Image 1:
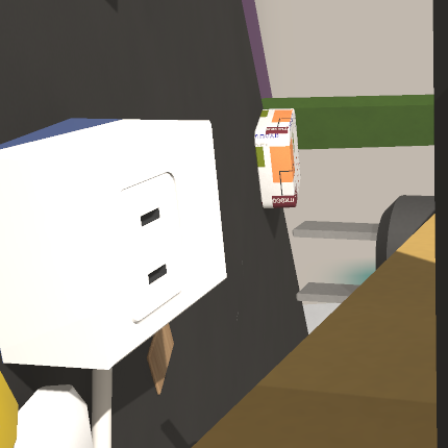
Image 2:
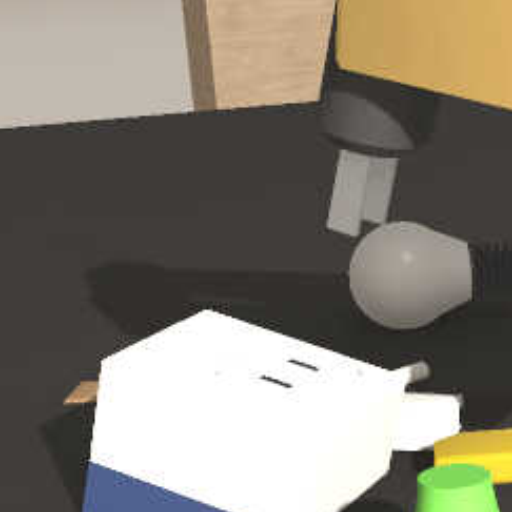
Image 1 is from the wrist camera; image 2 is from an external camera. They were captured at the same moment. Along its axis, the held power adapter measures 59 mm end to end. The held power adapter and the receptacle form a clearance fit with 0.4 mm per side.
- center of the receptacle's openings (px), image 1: (154, 245)
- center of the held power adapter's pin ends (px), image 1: (299, 260)
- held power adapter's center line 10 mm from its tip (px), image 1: (349, 262)
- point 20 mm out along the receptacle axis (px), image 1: (243, 249)
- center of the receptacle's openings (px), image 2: (290, 373)
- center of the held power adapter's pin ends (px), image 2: (356, 226)
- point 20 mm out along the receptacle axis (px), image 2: (305, 285)
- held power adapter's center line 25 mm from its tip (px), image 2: (379, 105)
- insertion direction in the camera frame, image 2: [-0.21, 0.90, 0.37]
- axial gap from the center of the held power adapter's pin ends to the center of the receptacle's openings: 35.9 mm
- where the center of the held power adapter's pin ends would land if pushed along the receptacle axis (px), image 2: (326, 388)
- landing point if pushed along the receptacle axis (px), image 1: (127, 253)

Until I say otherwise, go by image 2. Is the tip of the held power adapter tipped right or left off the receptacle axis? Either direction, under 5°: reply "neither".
neither

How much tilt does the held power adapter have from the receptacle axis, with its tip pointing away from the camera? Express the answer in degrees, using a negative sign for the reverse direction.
0

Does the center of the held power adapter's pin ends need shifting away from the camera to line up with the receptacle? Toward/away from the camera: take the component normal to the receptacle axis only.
yes
